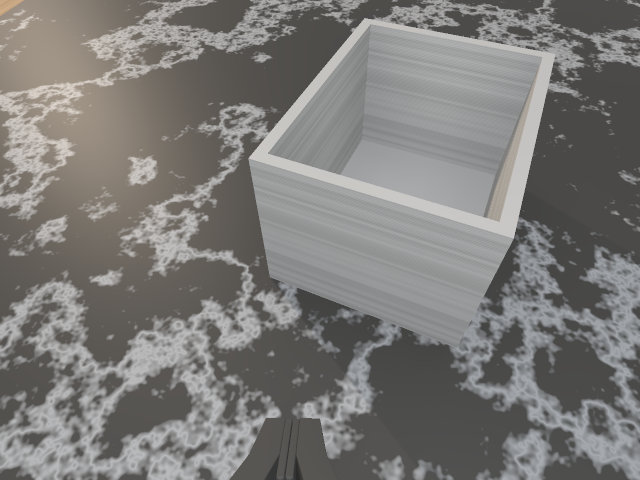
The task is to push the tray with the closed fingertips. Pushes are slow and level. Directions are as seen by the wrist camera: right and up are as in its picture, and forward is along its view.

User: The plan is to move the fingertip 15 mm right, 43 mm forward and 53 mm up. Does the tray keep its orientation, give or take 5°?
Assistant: No

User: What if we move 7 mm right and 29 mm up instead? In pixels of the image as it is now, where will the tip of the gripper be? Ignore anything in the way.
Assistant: (316, 341)

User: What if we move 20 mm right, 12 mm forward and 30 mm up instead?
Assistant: (358, 329)
